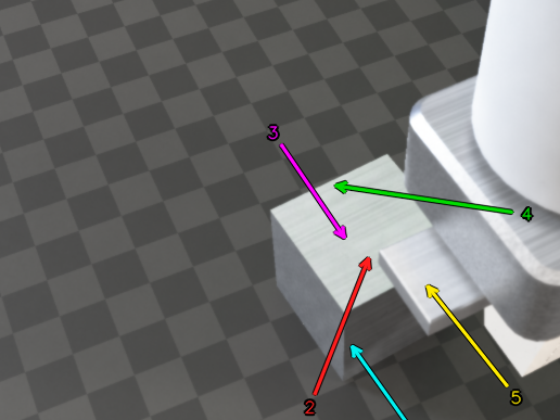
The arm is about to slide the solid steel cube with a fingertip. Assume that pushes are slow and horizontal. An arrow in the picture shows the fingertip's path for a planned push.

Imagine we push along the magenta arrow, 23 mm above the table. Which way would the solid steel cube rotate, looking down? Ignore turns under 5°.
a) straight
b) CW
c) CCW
a
